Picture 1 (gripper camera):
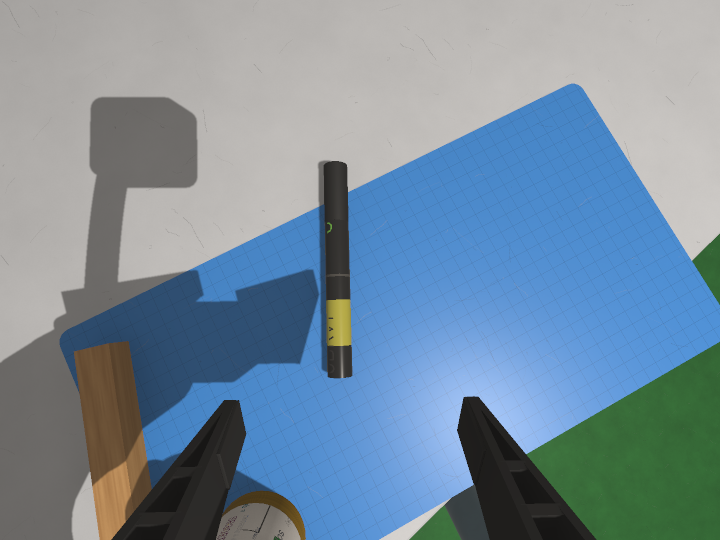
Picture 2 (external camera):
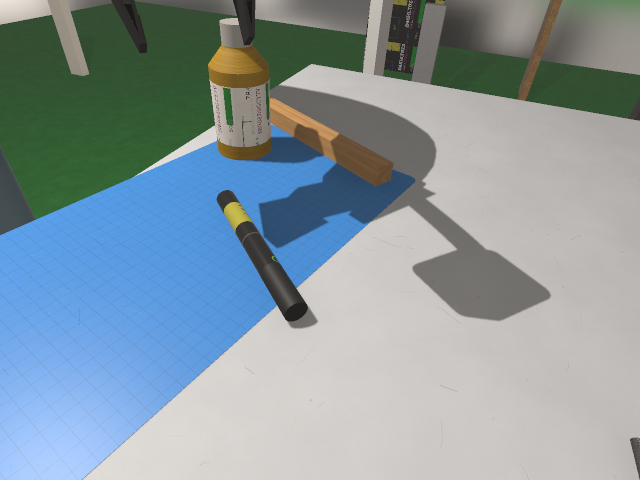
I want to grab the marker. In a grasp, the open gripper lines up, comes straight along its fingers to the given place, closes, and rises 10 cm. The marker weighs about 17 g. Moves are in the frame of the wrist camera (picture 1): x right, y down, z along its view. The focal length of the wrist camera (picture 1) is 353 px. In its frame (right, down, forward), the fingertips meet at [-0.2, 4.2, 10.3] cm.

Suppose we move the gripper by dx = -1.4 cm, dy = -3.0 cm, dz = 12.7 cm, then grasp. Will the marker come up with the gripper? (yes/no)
yes

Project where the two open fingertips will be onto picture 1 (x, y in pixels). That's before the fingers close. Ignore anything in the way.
[286, 289] and [383, 288]

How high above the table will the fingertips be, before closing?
1.0 cm

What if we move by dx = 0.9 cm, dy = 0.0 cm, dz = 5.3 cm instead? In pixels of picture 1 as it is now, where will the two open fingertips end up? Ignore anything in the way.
[304, 367] and [447, 365]

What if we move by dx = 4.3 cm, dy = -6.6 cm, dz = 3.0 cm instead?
[385, 206] and [551, 205]
